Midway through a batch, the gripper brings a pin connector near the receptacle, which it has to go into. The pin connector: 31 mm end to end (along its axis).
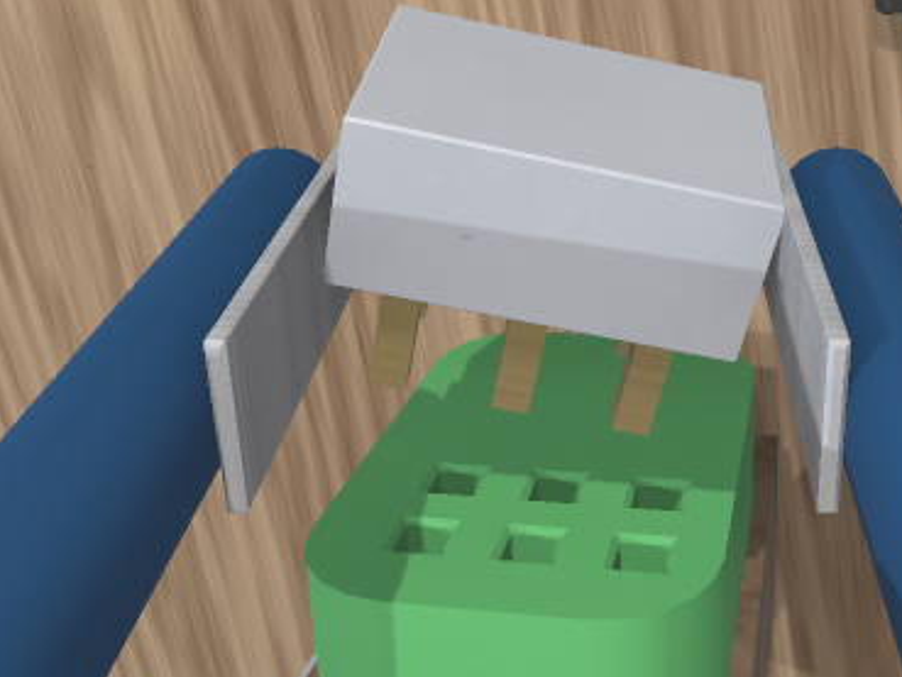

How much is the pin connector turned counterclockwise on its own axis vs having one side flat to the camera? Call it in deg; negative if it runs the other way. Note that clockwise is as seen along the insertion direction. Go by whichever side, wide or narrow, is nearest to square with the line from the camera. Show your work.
Across its leading end, its midline runs from [382, 335] to [647, 385]
Square to the camera, that would run from [384, 331] to [647, 389]
So it's rolled about 3° counterclockwise
Final answer: 3

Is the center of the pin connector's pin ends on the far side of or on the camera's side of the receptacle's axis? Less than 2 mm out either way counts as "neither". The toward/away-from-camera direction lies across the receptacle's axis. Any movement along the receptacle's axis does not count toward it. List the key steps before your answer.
Leading end at [516, 360], receptacle at [542, 513]
Gap along the axis ≈ 20.6 mm
Pushed straight in, it lands at [525, 537]
Its miss has a component of 22.6 px towards the camera
Scale that way ≈ 4.96 px/mm
Offset = 22.6 / 4.96 = 4.6 mm
Final answer: camera's side

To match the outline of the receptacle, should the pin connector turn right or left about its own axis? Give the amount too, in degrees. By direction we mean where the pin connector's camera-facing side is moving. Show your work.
Across its leading end, its midline runs from [382, 335] to [647, 385]
Matched to the receptacle, that would run from [389, 321] to [645, 400]
So it's rolled about 10° right
Final answer: left, 10°

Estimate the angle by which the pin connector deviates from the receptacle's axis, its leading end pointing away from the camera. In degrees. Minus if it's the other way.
15
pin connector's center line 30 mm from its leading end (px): [575, 102]
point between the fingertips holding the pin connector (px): [559, 206]
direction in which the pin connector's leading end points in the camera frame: [-0.22, 0.84, 0.49]
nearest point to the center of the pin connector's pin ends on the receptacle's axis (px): [535, 342]
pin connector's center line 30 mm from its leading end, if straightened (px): [502, 71]
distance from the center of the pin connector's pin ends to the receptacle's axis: 5.0 mm
